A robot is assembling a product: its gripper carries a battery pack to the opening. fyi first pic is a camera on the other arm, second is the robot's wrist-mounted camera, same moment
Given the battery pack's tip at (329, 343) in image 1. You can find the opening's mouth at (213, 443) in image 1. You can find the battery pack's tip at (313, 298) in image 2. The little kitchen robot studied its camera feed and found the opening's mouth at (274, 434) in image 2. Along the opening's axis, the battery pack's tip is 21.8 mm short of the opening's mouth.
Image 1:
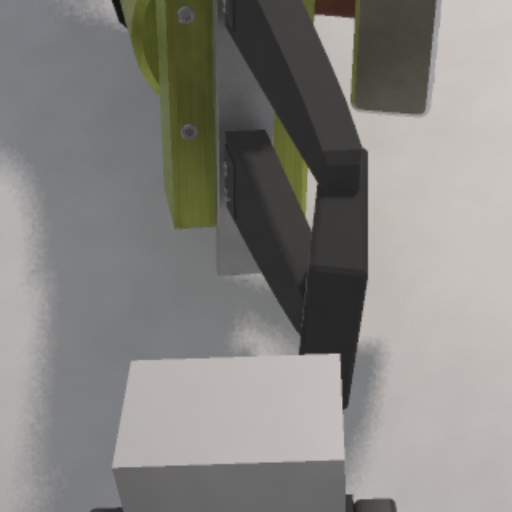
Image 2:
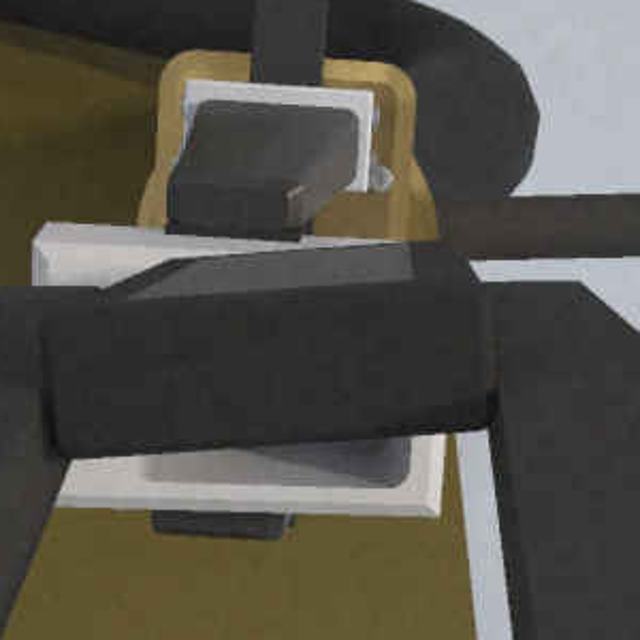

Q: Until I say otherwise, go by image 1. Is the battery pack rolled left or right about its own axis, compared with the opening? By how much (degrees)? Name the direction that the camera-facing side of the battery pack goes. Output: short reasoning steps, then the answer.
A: Across its tip, its midline runs from (305, 340) to (353, 346)
Matched to the opening, that would run from (305, 343) to (353, 343)
So it's rolled about 8° right
Final answer: right, 8 degrees

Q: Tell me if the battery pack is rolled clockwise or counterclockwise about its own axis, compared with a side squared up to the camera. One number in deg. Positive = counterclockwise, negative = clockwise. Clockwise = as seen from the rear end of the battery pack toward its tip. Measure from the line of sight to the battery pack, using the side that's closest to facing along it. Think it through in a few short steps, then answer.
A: Across its tip, its midline runs from (305, 340) to (353, 346)
Square to the camera, that would run from (305, 342) to (353, 345)
So it's rolled about 4° counterclockwise
Final answer: 4

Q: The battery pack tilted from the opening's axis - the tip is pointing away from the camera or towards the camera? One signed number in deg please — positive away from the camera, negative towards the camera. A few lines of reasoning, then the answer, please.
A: Tip at (329, 343)
50 mm back along its center line: (336, 218)
If it were straight, that would be at (323, 188)
The difference has a component of 27.7 px away from the camera
At about 3.9 px/mm, that's 27.7 / 3.9 = 7.1 mm
Its rear end leans asin(7.1 / 50) = 8° that way, so its tip points towards the camera
Final answer: -8

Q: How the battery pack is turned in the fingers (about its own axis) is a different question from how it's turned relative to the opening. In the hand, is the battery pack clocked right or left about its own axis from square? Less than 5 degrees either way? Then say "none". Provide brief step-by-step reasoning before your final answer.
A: Across its tip, its midline runs from (305, 340) to (353, 346)
Square in the fingers, that would run from (305, 342) to (353, 345)
So it's rolled about 3° right
Final answer: none

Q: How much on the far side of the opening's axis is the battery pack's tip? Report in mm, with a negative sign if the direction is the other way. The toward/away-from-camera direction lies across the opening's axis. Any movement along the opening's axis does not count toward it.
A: -2.9

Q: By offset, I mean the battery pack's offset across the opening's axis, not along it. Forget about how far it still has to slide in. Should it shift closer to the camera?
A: No
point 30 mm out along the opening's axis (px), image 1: (223, 323)
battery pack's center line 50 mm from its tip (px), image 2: (273, 362)
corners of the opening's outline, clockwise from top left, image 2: (135, 376), (415, 387), (408, 489), (130, 481)
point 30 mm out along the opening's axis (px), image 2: (294, 506)
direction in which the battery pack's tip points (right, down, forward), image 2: [0.01, -0.10, 1.00]
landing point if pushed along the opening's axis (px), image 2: (295, 269)
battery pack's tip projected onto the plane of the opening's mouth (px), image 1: (332, 433)

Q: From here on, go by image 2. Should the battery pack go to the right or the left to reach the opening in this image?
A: The left
